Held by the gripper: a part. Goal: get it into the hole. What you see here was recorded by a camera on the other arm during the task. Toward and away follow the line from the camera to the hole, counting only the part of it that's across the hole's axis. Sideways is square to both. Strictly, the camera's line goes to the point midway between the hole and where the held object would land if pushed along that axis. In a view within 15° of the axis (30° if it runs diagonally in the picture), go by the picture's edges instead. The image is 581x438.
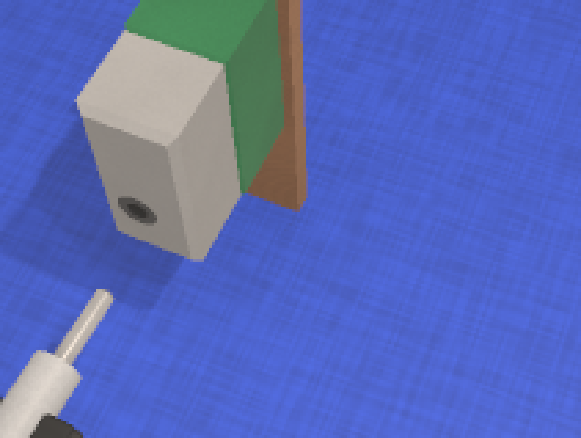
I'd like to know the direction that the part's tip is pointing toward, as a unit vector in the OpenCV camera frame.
[0.44, -0.79, 0.43]
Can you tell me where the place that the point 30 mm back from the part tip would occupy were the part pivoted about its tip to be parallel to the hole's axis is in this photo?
[28, 419]
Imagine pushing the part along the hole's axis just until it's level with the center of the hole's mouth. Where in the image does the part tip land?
[142, 235]
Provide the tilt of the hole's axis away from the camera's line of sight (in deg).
65°
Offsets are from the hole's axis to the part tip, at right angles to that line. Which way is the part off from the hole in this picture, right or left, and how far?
Right, 3.5 mm
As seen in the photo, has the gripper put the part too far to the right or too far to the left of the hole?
It has put it too far to the right.
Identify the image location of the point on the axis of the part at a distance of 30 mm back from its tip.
[23, 417]
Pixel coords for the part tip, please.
[106, 293]
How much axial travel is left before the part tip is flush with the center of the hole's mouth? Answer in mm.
14.9 mm
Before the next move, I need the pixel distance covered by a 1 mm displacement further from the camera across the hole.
2.1
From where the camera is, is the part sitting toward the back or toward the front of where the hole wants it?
back
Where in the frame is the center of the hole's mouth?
[137, 210]
